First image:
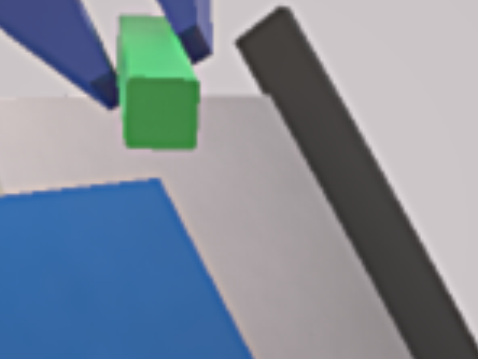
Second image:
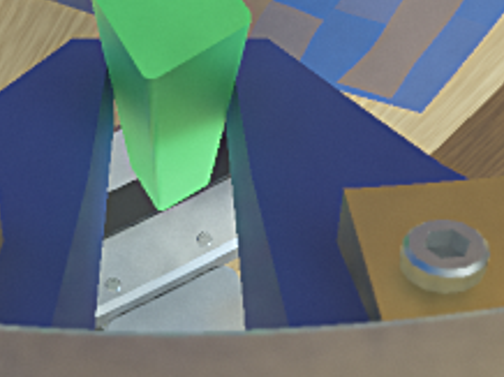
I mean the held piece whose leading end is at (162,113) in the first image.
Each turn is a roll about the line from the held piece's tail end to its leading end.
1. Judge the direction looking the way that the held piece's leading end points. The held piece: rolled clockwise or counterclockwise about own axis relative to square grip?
Counterclockwise
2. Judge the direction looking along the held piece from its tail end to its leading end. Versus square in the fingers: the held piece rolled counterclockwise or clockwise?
Counterclockwise
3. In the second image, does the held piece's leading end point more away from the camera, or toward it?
Away
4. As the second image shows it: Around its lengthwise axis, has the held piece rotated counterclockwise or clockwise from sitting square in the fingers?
Counterclockwise
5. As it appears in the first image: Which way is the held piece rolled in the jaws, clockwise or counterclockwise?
Clockwise
